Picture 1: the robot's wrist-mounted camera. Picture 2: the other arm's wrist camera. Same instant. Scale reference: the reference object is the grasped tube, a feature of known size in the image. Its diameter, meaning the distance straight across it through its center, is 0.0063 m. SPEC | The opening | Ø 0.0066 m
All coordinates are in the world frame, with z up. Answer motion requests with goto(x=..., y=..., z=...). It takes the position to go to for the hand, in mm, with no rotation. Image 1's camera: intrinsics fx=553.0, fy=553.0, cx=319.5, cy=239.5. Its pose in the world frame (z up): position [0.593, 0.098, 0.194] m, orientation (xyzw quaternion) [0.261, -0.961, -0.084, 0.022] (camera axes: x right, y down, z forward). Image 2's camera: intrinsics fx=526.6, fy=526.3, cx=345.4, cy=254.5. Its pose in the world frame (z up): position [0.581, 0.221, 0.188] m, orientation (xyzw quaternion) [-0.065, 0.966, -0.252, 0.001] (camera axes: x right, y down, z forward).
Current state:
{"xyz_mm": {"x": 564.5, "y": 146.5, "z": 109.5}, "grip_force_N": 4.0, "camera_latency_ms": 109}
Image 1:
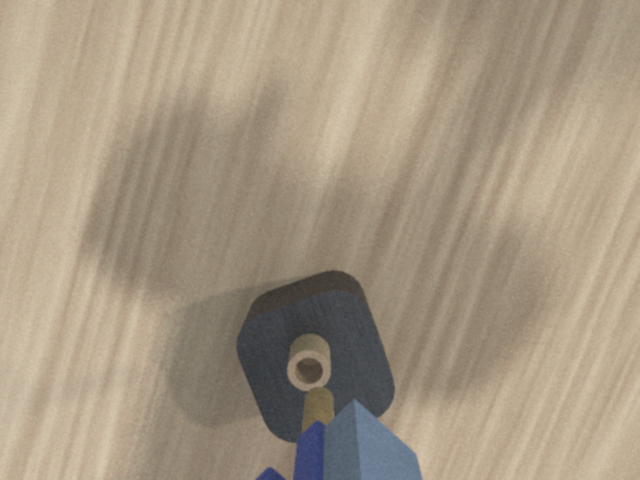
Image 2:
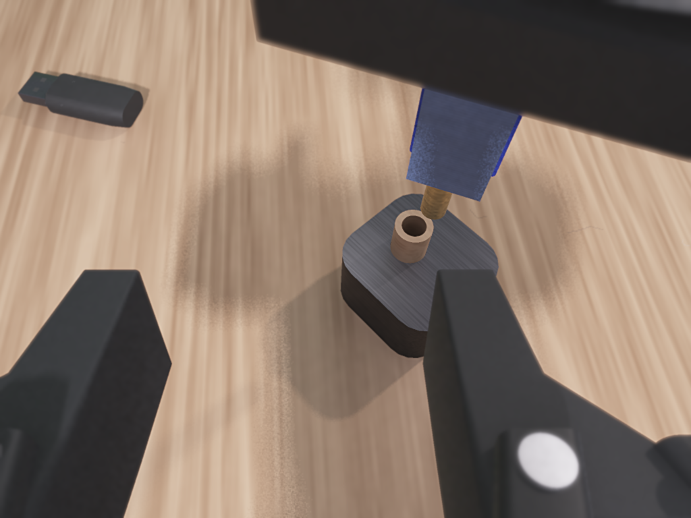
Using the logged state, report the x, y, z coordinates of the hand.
{"x": 564.5, "y": 146.5, "z": 109.5}

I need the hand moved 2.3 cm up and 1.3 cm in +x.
goto(x=577.5, y=146.5, z=132.5)

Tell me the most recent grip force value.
4.0 N

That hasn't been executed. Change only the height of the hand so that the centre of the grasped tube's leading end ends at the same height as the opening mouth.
goto(x=564.5, y=146.5, z=99.5)
